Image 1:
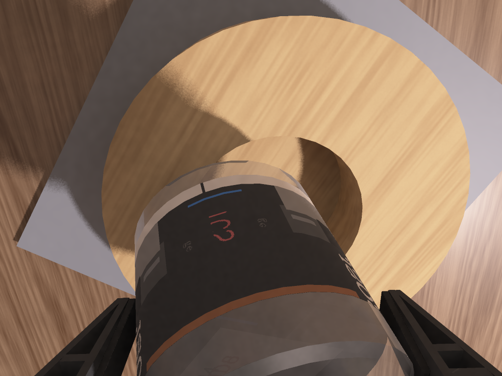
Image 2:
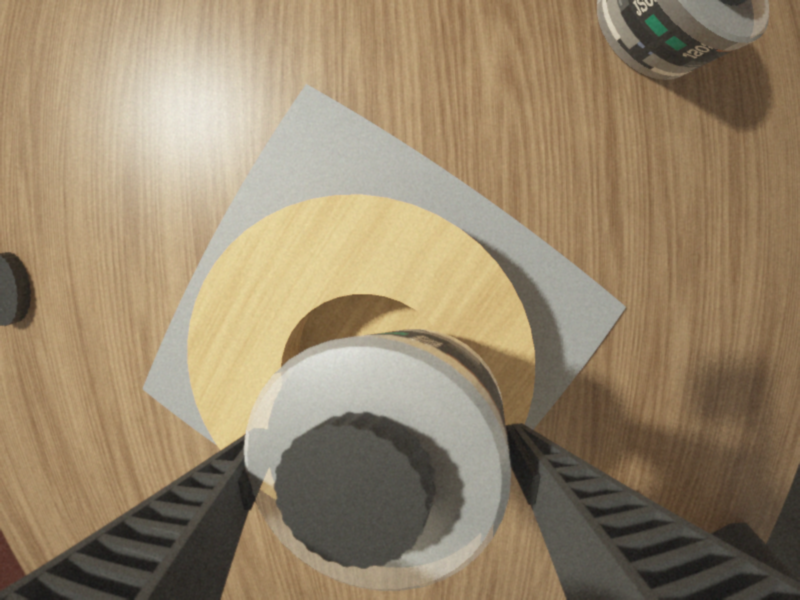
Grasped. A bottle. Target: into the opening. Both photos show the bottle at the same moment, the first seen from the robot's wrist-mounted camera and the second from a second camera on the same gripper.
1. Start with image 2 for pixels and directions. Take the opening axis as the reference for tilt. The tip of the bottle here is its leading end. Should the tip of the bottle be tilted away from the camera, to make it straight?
No
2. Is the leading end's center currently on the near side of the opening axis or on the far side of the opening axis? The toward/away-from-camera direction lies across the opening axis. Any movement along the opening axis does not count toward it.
far side
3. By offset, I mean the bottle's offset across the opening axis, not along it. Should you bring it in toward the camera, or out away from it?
In toward the camera
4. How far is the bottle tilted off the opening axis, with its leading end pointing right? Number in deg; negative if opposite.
12
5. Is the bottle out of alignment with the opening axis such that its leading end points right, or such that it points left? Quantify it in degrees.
right, 12°
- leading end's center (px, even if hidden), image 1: (226, 233)
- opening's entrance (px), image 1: (277, 219)
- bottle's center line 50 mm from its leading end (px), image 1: (266, 364)
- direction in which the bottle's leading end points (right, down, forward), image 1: [-0.25, -0.57, 0.78]
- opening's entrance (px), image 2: (365, 380)
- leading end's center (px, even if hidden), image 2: (416, 414)
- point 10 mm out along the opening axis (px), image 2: (361, 389)
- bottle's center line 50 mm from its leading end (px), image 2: (382, 456)
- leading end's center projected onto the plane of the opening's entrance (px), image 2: (417, 394)
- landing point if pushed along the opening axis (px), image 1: (225, 210)
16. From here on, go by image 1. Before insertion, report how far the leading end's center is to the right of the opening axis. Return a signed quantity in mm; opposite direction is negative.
-20
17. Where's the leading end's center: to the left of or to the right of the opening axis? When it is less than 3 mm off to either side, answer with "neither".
left
